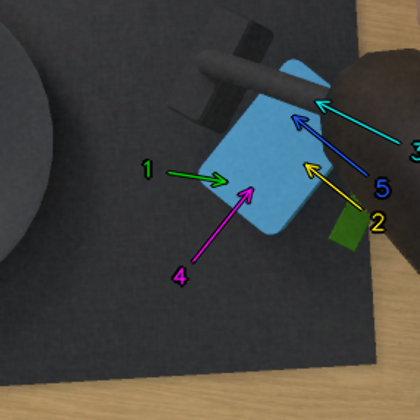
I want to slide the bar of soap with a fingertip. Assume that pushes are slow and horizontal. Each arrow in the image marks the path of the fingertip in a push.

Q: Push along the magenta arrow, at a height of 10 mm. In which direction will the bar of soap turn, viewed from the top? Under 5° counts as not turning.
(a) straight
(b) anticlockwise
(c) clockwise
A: a
